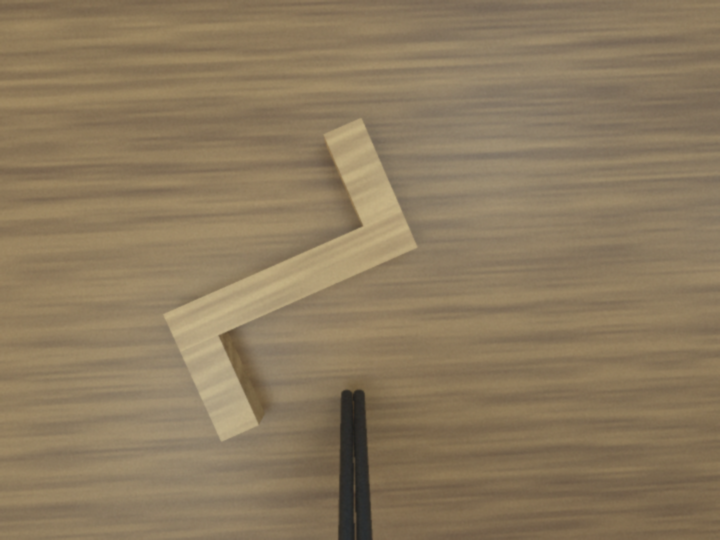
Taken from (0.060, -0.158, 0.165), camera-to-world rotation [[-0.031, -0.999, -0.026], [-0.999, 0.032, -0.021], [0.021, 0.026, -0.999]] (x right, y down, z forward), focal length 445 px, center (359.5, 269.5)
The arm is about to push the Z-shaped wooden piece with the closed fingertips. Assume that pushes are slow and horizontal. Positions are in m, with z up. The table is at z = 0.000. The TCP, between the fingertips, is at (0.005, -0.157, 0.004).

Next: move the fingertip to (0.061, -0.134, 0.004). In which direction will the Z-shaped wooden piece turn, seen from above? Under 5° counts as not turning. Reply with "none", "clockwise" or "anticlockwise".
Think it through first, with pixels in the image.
The push goes from (353, 409) to (283, 257).
In the image, it goes mostly up.
The center of mass is at (292, 279).
The push's line passes through the center of mass.
Pushing up, through the center of mass, slides it with almost no turn.
Answer: none
